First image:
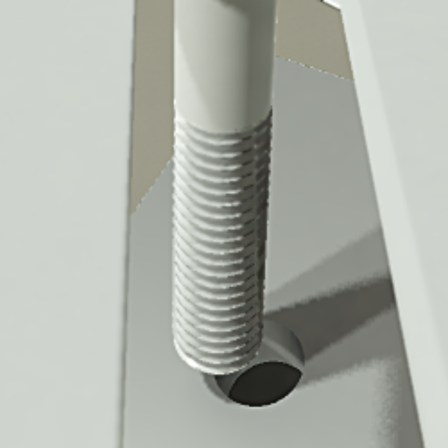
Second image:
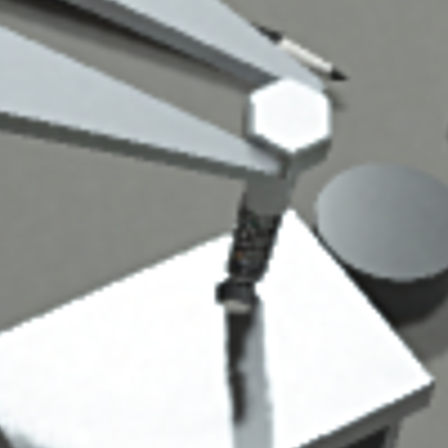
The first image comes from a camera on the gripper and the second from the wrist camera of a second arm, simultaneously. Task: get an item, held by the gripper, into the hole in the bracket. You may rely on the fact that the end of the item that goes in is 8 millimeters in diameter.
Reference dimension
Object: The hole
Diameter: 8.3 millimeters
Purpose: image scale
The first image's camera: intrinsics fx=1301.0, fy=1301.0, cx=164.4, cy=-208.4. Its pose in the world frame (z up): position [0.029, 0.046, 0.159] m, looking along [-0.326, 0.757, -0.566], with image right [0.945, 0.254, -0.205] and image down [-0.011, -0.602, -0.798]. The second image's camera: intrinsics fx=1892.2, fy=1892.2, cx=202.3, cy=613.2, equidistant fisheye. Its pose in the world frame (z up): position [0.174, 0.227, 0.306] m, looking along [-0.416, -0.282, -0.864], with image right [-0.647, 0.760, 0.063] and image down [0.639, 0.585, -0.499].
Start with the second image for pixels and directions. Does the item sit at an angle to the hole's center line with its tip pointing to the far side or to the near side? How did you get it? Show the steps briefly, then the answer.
If it were straight, the item would be seen about 41° from end-on
It's seen about 27° from end-on
Its upper end leans 41 - 27 = 14° to the near side, so its tip points to the far side
Answer: Far side
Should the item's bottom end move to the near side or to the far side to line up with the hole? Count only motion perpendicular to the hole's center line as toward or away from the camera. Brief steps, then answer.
The second image: tip at (245, 268), hole at (235, 294)
The first image: tip at (217, 339), hole at (258, 362)
Let g be the gap along the axis, d the offset away from the second image's camera, and s the offset to the right in the second image
s ≈ 1.2 mm
In the second image it looks 4.6 mm out along the axis: 0.64 g + 0.77 d = 4.6
In the first image it looks -2.9 mm across the axis (right is positive): -0.99 d - 0.12 s = -2.9
Solving: g = 3.8 mm, d = 2.8 mm
Answer: Near side
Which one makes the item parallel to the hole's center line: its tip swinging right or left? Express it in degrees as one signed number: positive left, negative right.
-4
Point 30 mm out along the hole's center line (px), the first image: (193, 146)
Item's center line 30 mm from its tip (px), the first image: (224, 69)
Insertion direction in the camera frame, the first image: [0.21, 0.80, 0.57]
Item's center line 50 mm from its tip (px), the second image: (287, 124)
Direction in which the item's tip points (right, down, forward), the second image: [-0.11, 0.27, 0.96]
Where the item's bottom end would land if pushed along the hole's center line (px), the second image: (243, 282)
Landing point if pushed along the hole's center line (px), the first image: (225, 363)
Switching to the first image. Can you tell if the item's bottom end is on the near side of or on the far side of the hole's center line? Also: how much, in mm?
Far side, 0.9 mm
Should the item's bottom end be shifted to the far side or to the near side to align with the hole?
Near side
